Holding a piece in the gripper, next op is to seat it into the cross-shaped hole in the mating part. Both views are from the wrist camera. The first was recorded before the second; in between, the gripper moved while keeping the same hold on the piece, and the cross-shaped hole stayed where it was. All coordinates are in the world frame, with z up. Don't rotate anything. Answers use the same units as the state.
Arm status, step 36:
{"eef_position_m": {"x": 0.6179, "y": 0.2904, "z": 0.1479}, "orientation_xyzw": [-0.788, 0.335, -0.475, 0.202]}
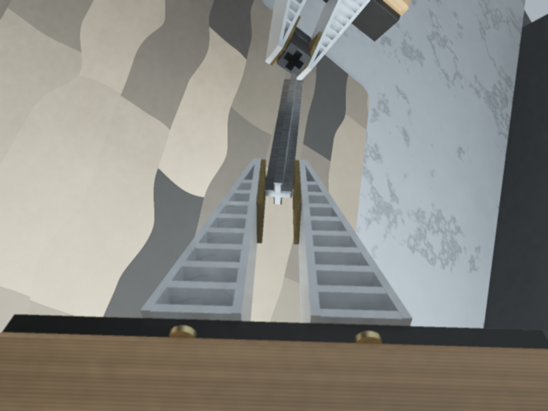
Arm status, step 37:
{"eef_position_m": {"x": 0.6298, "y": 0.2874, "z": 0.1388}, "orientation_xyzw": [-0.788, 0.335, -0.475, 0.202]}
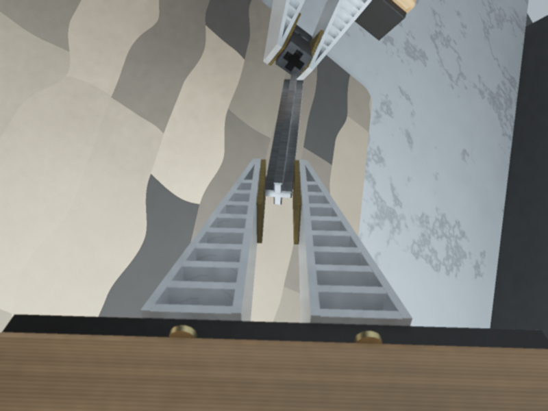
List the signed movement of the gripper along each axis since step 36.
{"x": 0.0119, "y": -0.0030, "z": -0.0091}
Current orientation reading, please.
[-0.788, 0.335, -0.475, 0.202]
